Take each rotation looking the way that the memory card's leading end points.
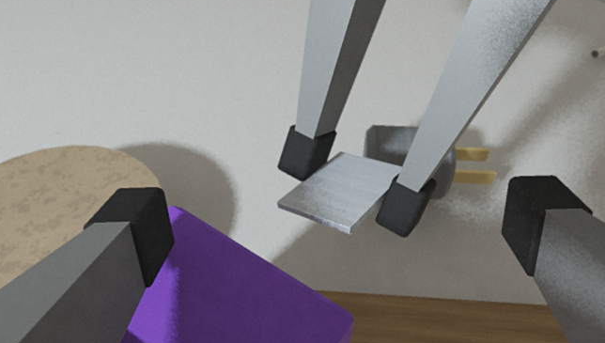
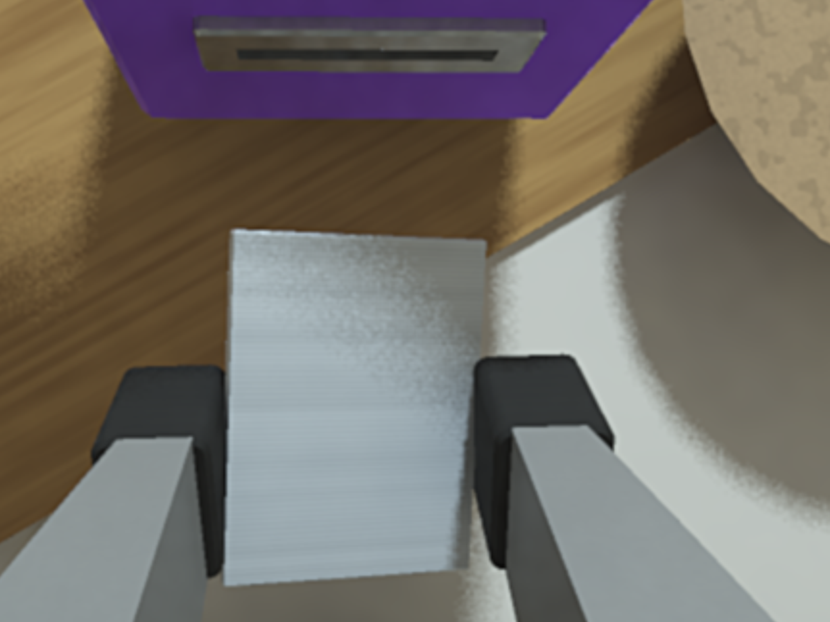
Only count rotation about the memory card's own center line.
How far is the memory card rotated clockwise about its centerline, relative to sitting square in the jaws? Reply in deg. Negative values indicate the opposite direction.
17
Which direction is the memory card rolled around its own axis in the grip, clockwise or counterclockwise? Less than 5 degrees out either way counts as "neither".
Clockwise
